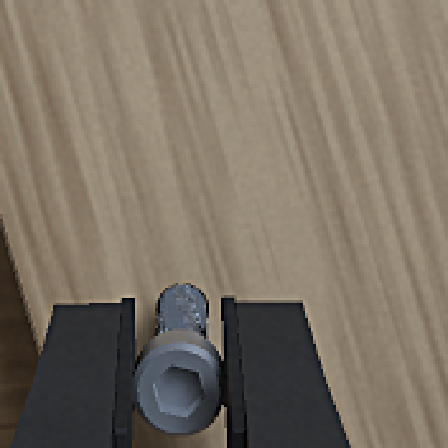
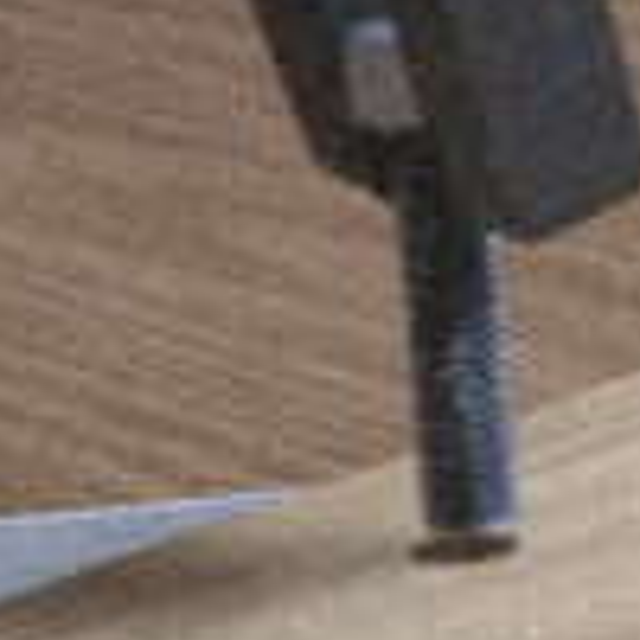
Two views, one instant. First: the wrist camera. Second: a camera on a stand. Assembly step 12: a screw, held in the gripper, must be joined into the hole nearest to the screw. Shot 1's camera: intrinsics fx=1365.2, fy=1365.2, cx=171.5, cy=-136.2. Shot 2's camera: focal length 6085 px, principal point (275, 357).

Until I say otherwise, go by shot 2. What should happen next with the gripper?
It's lined up and straight, so push it straight in.
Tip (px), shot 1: (182, 308)
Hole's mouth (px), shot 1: (182, 310)
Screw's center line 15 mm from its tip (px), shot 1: (180, 356)
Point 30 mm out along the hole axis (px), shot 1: (184, 428)
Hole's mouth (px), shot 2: (464, 549)
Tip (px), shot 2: (472, 524)
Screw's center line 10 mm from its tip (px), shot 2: (453, 318)
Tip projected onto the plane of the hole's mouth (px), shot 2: (474, 547)
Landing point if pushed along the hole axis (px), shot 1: (182, 304)
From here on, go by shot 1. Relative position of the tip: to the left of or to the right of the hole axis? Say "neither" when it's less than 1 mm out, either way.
neither
